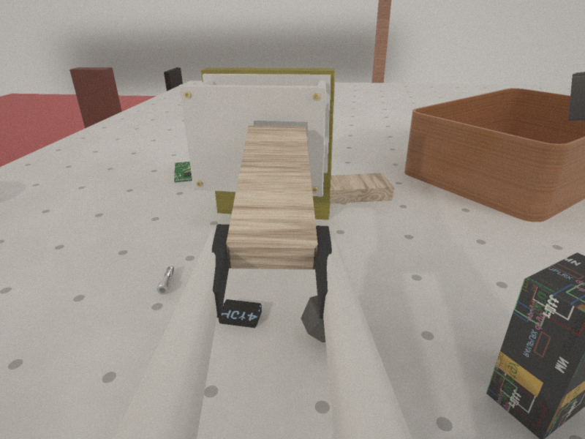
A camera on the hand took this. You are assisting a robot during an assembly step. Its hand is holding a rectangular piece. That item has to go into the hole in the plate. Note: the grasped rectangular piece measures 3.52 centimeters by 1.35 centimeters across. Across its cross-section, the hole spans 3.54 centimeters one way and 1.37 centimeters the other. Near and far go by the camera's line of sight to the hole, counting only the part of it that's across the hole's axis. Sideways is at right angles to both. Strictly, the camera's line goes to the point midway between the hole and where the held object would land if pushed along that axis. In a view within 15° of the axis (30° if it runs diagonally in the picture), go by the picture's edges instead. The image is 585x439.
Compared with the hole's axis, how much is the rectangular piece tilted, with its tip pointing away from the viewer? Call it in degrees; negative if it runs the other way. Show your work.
Tip at x=276, y=135
50 mm back along its center line: x=275, y=175
If it were straight, that would be at x=259, y=163
The difference has a component of 2.2 px away from the viewer
At about 1.74 px/mm, that's 2.2 / 1.74 = 1.3 mm
Its rear end leans asin(1.3 / 50) = 1° that way, so its tip points toward the viewer
So: -1
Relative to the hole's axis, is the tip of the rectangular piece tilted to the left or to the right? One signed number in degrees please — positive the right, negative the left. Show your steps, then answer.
Tip at x=276, y=135
50 mm back along its center line: x=275, y=175
If it were straight, that would be at x=259, y=163
The difference has a component of 19.8 px to the right
At about 1.92 px/mm, that's 19.8 / 1.92 = 10.3 mm
Its rear end leans asin(10.3 / 50) = 12° that way, so its tip points to the left
So: -12
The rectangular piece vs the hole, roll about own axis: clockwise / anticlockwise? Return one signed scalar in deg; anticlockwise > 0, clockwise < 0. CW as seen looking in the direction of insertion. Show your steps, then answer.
Across its tip, its midline runs from x=250, y=134 to x=302, y=135
Matched to the hole, that would run from x=250, y=136 to x=302, y=134
So it's rolled about 3° clockwise
So: -3
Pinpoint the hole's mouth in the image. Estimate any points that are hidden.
x=280, y=131
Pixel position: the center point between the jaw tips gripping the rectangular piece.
x=272, y=237
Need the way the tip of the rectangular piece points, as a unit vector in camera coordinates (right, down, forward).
[0.00, -0.59, 0.81]
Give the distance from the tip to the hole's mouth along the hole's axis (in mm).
9.7
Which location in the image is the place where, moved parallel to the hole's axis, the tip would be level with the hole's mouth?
x=279, y=131
